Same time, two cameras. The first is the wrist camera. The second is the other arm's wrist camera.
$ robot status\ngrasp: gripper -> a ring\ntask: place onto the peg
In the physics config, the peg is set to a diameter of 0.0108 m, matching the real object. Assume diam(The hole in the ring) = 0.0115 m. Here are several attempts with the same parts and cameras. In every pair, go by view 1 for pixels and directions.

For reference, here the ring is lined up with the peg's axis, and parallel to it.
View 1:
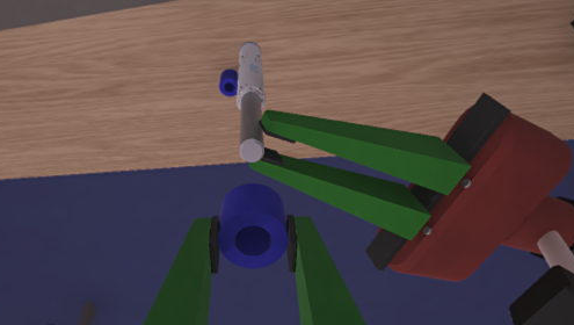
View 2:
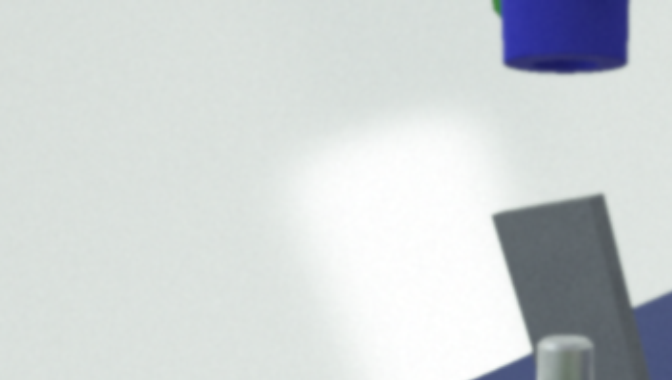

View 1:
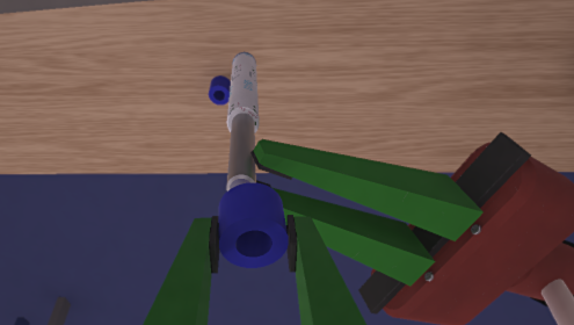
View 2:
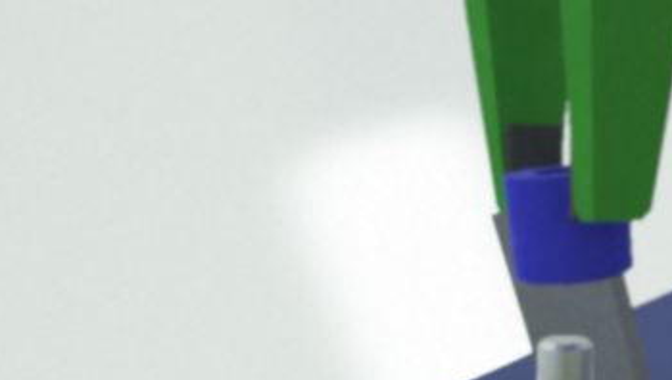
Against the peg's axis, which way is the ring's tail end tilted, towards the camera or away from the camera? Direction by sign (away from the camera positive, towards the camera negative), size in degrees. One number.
8

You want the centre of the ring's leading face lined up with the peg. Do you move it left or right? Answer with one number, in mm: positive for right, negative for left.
-3.3

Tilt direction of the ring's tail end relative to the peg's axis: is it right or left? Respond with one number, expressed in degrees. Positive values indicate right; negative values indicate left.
3
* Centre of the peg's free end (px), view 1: x=241, y=189
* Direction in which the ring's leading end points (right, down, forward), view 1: [-0.08, -0.71, 0.69]

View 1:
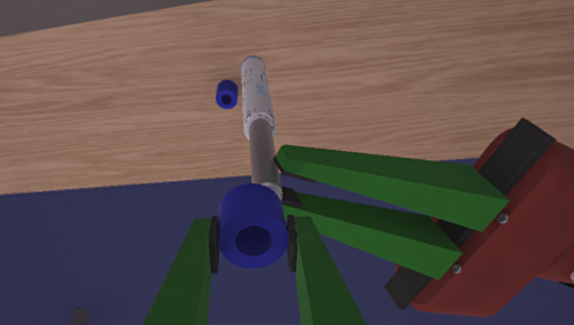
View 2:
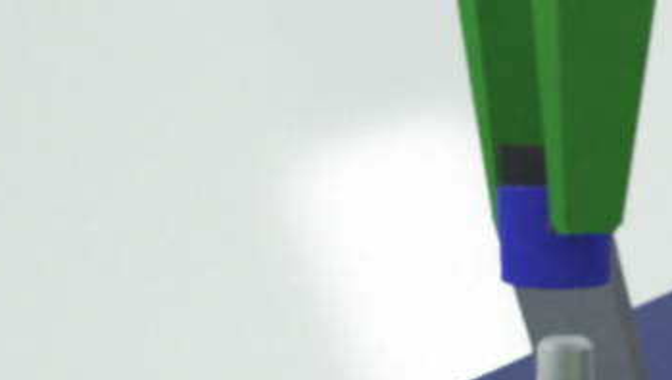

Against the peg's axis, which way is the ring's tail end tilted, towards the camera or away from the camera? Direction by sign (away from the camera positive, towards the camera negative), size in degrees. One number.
0

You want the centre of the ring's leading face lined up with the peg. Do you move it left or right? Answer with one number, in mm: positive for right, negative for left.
6.3

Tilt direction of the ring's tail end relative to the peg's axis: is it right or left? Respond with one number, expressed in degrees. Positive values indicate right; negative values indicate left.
1
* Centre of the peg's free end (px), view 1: x=267, y=197
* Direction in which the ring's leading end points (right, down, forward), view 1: [-0.08, -0.62, 0.78]

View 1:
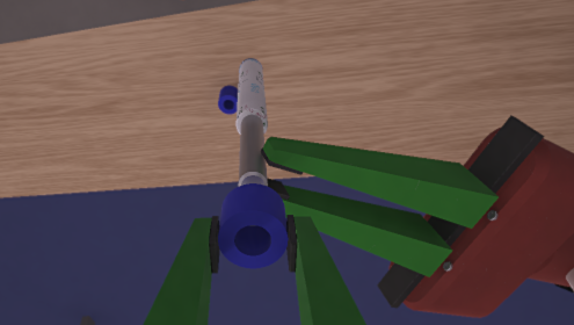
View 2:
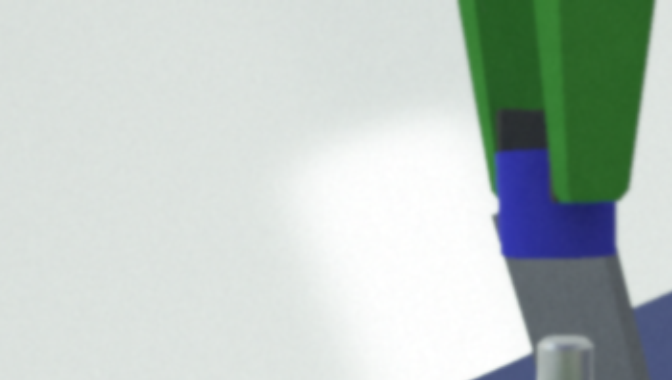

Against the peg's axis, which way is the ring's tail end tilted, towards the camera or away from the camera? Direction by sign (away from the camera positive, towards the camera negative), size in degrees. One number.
0

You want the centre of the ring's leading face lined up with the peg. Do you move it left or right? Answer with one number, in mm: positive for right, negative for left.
0.0

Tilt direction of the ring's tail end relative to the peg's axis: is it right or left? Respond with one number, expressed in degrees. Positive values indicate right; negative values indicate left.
-1
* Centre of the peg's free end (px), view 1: x=253, y=186
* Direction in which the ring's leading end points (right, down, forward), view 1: [-0.01, -0.60, 0.80]

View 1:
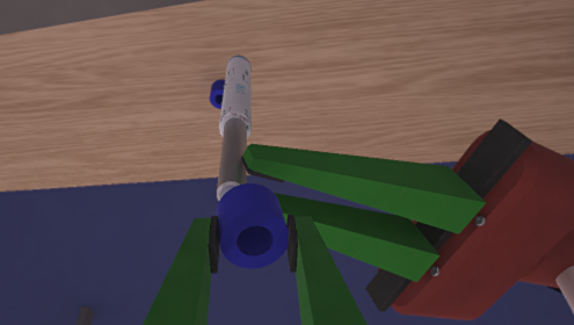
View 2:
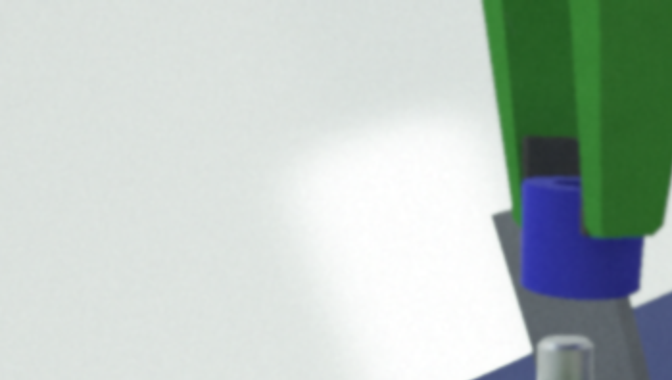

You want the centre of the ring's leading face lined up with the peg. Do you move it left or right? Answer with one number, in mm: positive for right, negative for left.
-6.1

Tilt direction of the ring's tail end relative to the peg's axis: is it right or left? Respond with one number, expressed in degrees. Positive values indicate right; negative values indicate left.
7
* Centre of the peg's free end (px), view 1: x=231, y=196
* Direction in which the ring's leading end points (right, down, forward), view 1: [-0.15, -0.61, 0.78]

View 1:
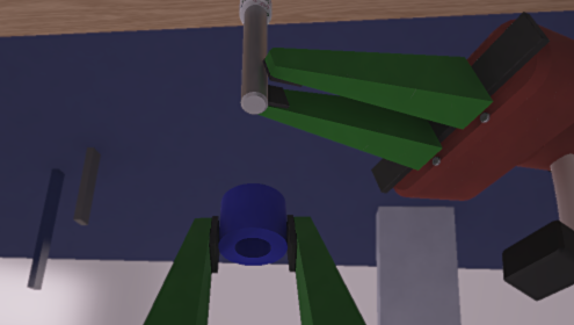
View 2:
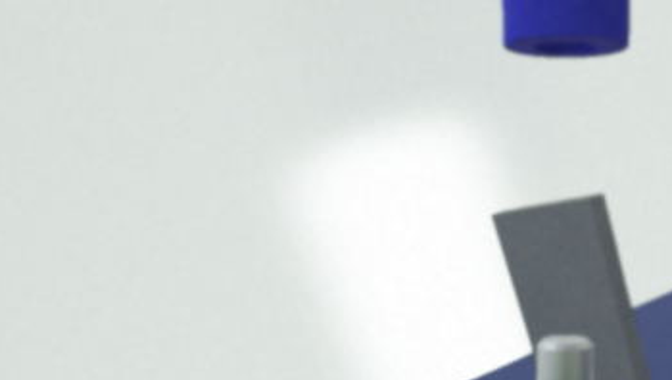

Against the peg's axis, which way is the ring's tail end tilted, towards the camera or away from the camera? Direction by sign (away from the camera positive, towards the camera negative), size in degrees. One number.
0

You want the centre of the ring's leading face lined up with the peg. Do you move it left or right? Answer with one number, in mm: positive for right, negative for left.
-0.1

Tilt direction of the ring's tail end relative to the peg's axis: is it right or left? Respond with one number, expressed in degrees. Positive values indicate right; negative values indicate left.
0
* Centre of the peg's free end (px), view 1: x=254, y=105
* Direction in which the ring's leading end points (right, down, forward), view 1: [-0.01, -0.85, 0.53]
